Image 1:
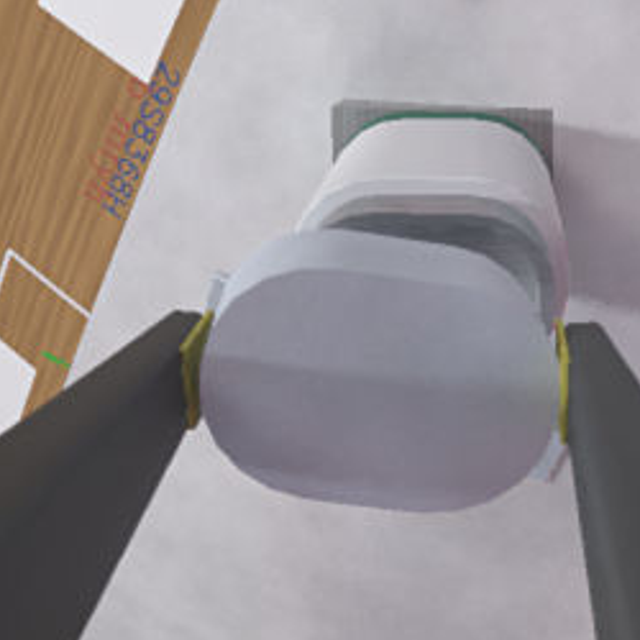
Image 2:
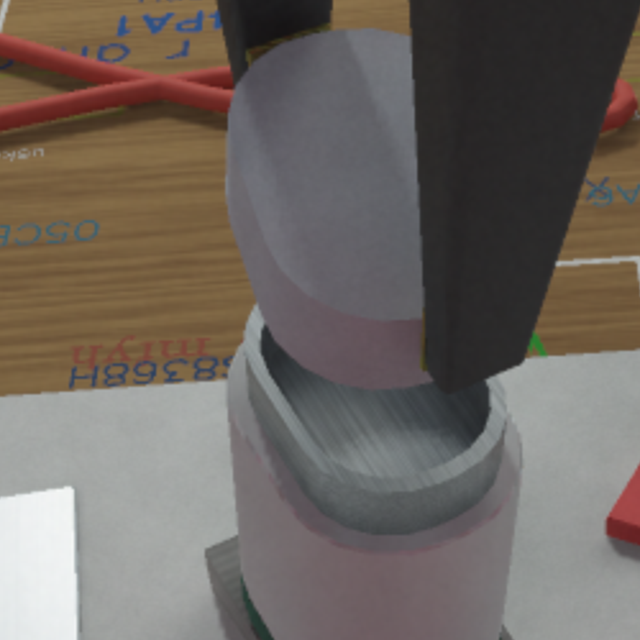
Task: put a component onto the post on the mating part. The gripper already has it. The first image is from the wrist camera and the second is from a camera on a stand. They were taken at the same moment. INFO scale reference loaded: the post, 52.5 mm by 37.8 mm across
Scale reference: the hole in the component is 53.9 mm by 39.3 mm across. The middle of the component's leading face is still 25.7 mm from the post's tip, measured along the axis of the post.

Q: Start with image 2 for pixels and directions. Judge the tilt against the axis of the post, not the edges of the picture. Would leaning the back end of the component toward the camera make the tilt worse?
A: Yes

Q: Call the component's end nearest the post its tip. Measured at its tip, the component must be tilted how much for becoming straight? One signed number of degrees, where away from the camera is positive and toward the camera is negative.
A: -6°

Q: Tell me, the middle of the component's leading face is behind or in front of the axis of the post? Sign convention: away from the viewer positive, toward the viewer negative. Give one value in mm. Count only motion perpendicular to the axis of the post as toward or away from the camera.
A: 6.4

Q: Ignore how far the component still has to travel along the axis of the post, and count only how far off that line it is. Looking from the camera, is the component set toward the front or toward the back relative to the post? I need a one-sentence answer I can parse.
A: It is set toward the back.

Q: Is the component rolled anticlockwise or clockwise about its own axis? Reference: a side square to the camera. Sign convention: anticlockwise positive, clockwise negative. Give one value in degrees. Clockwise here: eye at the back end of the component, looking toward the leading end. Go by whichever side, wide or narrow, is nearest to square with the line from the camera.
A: 24

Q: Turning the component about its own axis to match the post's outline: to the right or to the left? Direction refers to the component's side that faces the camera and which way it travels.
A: right

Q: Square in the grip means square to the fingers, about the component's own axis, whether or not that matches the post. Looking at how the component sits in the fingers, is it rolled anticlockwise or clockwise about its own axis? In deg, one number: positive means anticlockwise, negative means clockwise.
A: -11

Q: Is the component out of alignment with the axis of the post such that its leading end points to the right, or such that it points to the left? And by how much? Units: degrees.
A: left, 4°

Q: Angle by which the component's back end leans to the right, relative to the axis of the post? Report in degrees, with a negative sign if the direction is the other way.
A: 4
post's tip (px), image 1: [423, 301]
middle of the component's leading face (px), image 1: [377, 347]
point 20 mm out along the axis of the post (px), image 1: [417, 343]
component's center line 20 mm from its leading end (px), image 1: [381, 398]
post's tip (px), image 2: [374, 370]
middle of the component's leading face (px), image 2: [367, 243]
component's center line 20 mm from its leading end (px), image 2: [377, 169]
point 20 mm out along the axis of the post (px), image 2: [376, 296]
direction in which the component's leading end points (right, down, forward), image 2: [-0.15, 0.46, 0.88]
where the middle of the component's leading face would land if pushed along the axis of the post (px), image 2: [366, 342]
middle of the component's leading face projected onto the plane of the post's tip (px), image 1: [391, 293]
